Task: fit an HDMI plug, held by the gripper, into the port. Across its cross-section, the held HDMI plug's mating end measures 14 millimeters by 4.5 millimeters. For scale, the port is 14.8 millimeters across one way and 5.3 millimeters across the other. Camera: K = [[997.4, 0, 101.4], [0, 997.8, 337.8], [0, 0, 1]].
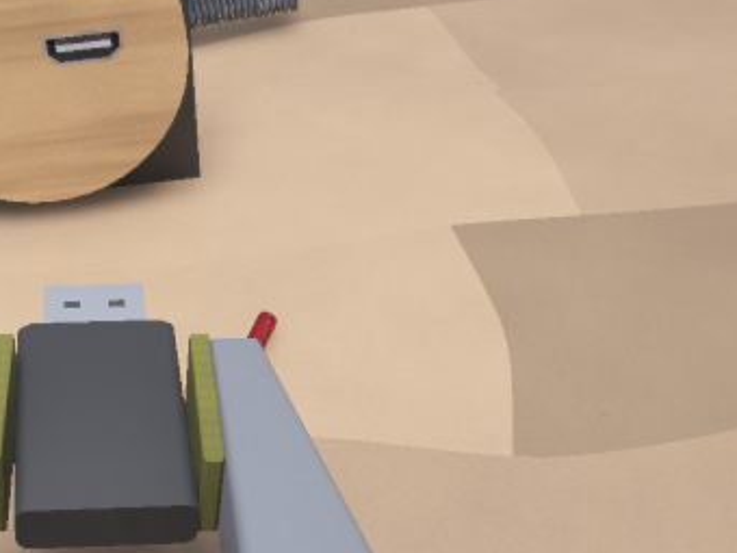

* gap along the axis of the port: 79.9 mm
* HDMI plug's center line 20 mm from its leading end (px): (99, 400)
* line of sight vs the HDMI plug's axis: 42 degrees
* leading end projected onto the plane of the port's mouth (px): (90, 54)
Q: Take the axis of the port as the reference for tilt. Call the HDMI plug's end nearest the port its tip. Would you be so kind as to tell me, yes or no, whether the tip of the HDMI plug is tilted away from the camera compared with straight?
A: No
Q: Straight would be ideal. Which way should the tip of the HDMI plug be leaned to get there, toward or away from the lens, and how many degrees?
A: Away from the lens, 4°
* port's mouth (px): (83, 47)
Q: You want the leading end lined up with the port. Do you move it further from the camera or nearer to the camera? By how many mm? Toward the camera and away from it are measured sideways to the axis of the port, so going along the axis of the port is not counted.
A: 1.4 mm nearer
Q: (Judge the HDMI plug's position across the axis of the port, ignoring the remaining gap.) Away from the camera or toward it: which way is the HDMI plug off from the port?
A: away
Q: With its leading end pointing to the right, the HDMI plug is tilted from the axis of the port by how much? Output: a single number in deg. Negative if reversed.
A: -2
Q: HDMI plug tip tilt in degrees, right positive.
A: -2
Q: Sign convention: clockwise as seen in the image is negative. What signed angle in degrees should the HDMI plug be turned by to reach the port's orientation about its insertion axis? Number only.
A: 7
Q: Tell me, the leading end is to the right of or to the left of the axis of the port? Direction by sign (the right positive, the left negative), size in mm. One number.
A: +1.4
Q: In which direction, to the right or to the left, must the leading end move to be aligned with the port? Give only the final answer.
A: left
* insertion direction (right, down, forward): [-0.01, -0.64, 0.76]
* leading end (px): (93, 295)
